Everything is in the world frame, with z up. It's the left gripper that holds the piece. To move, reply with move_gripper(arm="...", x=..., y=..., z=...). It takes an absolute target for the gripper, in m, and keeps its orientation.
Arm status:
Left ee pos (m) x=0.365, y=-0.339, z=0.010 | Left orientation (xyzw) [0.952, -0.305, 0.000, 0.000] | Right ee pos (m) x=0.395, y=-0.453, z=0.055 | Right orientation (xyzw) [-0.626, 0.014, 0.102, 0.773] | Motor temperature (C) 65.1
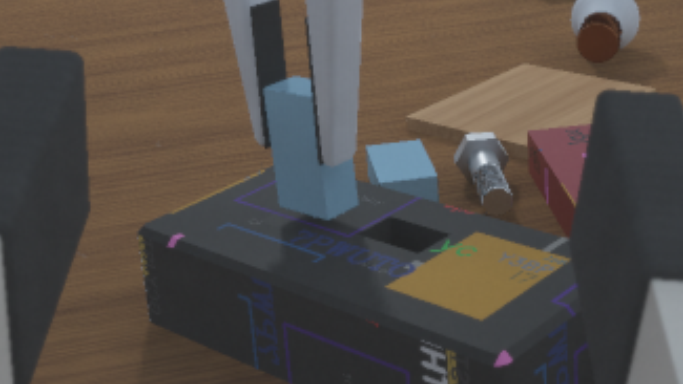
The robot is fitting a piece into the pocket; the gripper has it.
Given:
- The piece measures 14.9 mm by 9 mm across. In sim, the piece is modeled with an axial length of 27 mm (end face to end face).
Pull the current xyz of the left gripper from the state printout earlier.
x=0.365, y=-0.339, z=0.010
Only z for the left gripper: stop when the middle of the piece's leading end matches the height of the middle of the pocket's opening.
move_gripper(arm="left", x=0.365, y=-0.339, z=0.007)
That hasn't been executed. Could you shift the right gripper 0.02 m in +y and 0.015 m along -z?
move_gripper(arm="right", x=0.395, y=-0.433, z=0.040)
